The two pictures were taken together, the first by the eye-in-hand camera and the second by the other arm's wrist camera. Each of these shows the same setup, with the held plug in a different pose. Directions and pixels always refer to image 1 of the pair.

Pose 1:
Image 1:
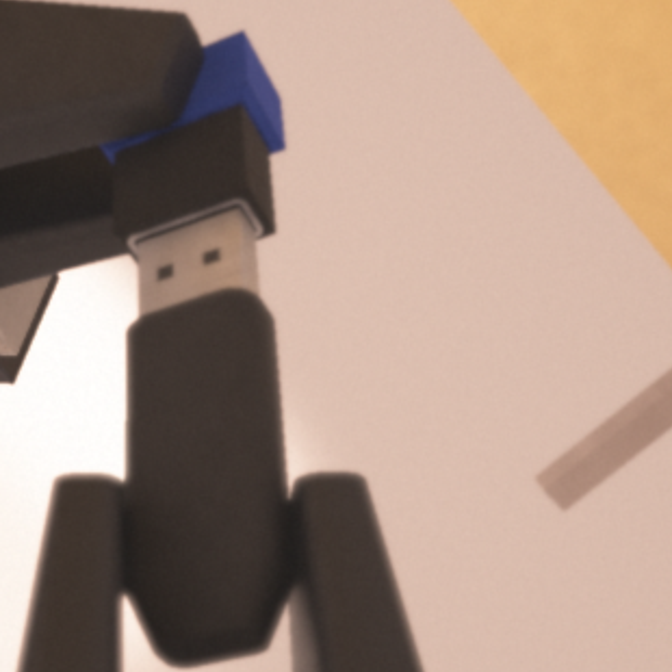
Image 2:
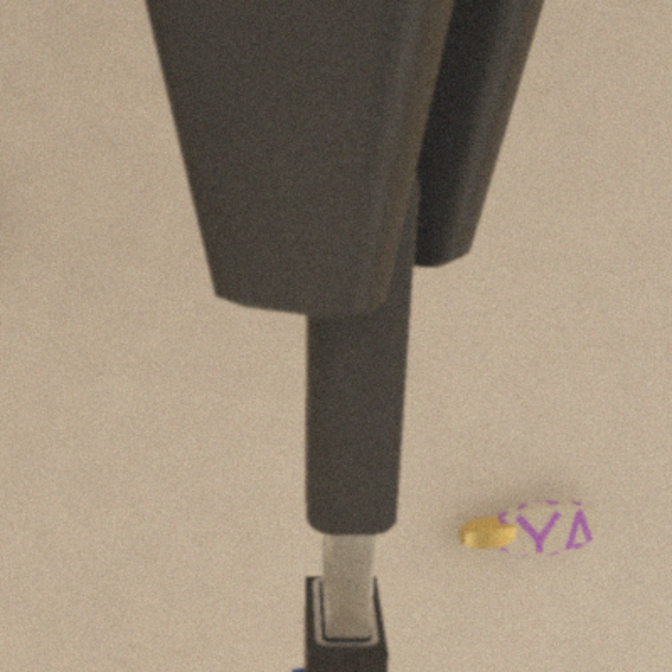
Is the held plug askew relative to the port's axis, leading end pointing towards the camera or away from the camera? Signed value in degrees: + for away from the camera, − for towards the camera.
0

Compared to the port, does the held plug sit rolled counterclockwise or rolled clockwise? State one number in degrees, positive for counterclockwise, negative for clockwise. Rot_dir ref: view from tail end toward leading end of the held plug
0

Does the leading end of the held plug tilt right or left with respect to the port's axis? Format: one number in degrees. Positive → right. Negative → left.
0

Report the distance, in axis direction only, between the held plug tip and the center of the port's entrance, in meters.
0.0002

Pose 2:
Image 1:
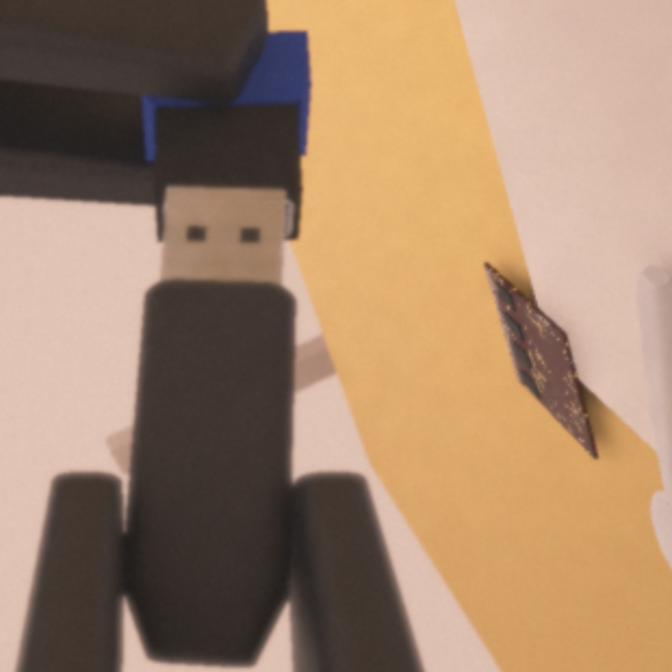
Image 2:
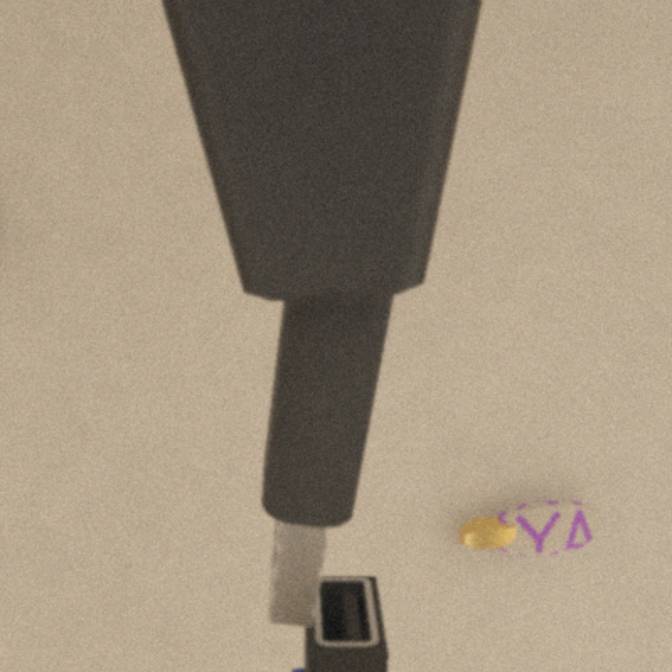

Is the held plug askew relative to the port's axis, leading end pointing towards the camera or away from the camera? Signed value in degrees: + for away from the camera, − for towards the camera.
-7

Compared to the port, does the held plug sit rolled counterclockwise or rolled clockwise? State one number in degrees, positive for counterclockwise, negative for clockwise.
0

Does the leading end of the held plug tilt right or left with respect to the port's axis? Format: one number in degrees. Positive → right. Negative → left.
3

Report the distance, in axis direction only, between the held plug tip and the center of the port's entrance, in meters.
0.0022

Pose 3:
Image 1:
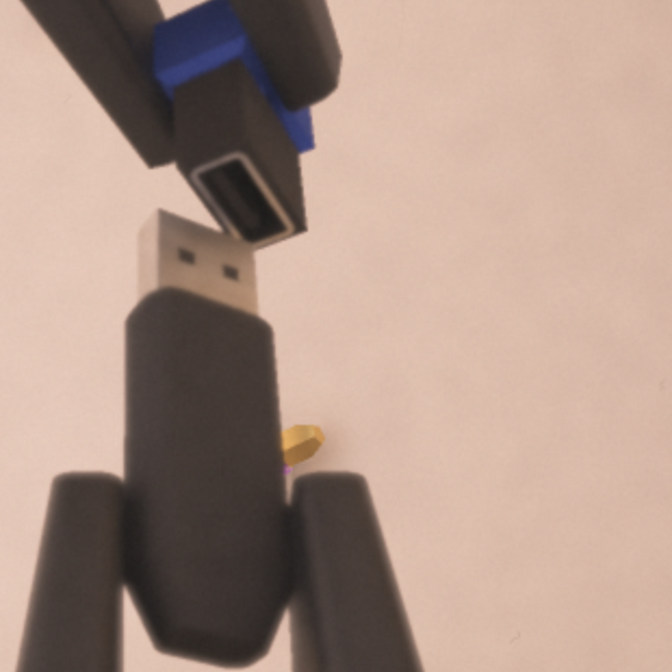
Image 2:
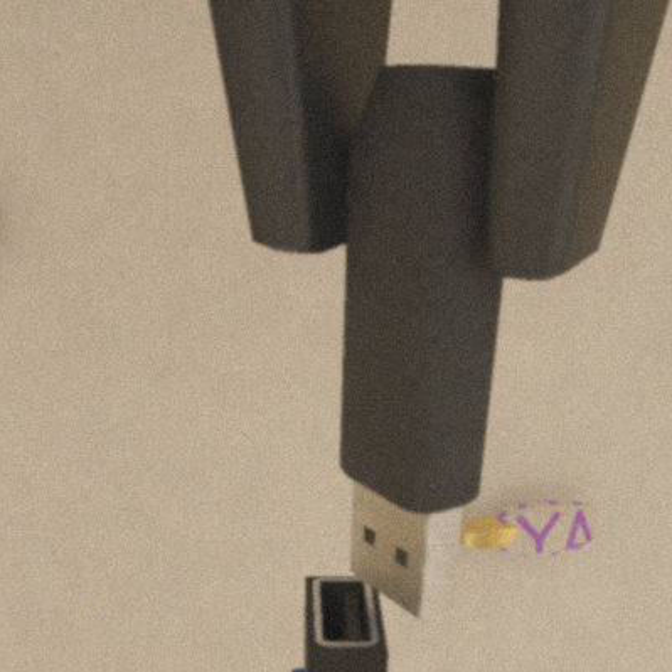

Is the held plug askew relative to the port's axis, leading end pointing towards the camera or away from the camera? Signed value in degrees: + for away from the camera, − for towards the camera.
0

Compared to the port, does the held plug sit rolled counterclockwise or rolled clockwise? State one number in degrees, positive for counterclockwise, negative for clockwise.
32

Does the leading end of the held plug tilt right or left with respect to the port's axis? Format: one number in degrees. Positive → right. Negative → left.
0

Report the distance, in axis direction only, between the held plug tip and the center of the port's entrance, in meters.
0.0025

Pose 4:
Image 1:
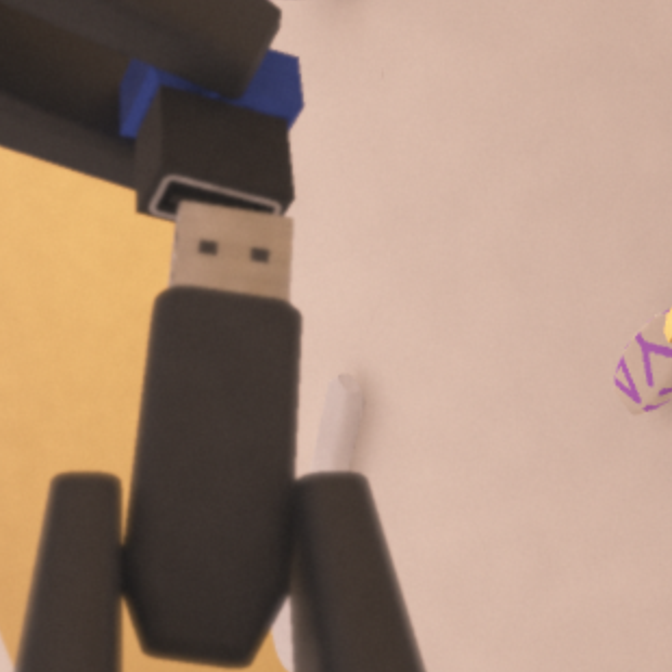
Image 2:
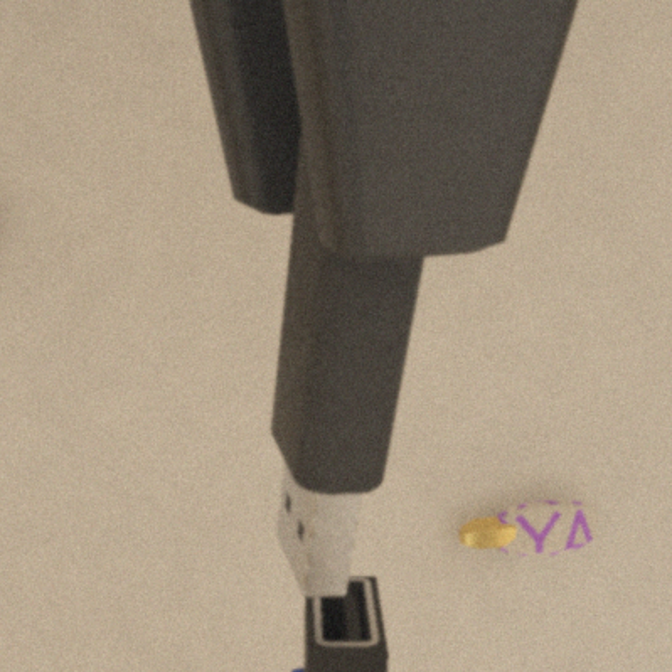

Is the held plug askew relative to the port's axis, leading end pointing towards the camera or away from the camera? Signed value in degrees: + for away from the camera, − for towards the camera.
-4

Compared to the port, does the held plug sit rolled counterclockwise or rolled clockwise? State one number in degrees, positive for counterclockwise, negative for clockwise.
14

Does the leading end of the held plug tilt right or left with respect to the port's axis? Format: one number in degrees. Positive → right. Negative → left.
6

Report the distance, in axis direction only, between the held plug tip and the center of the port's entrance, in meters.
0.0052

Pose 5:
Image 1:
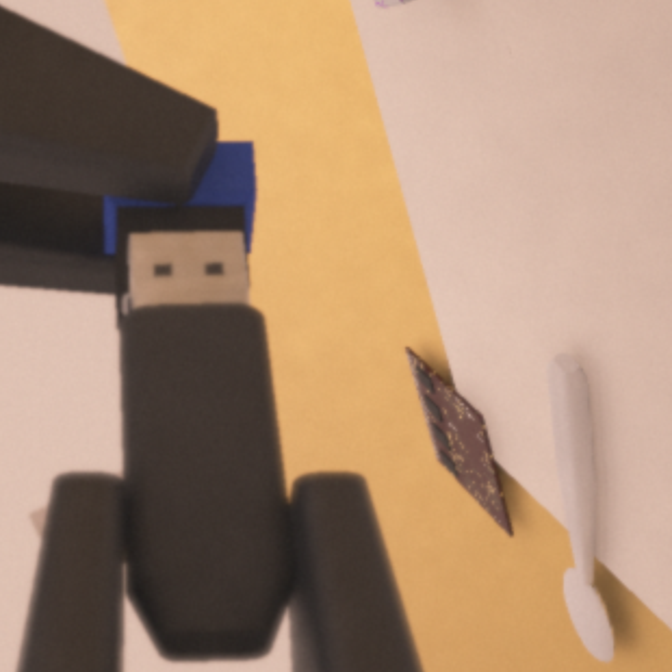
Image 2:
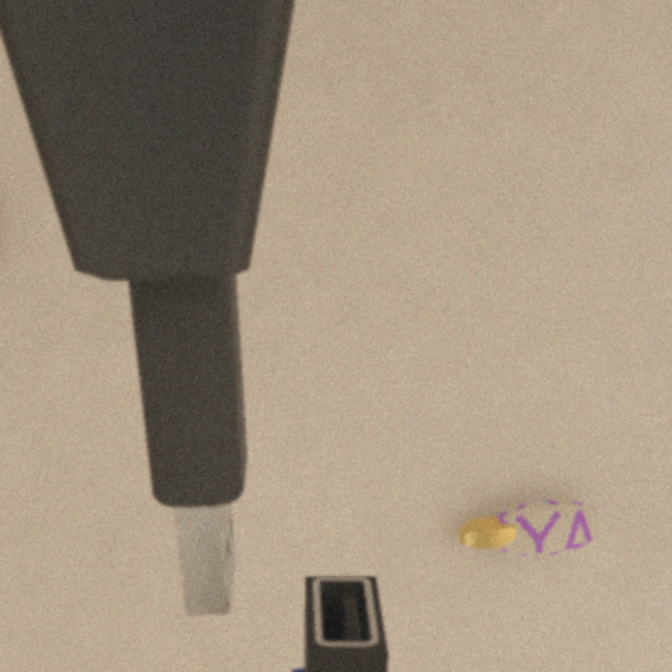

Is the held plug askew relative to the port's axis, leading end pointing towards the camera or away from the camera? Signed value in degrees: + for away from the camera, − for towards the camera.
2

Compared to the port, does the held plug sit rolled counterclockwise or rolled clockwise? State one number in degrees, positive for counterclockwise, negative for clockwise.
0

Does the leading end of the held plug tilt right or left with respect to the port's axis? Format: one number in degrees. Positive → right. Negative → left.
-2

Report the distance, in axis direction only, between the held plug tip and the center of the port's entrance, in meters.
0.0027

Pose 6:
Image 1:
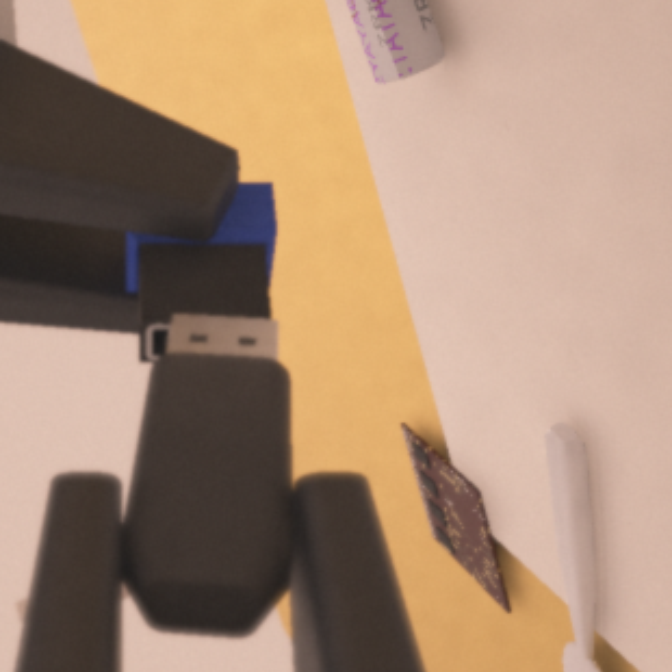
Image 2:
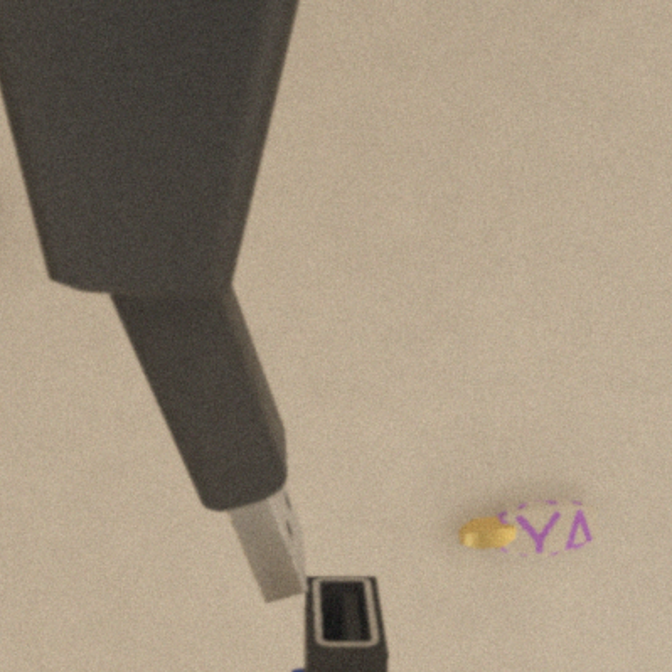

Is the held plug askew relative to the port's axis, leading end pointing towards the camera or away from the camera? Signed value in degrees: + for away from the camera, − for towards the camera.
19

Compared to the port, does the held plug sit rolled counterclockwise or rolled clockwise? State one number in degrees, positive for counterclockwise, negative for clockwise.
1

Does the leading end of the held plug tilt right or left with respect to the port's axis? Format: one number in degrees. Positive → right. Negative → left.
4

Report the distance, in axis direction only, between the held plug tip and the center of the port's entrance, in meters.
0.0043
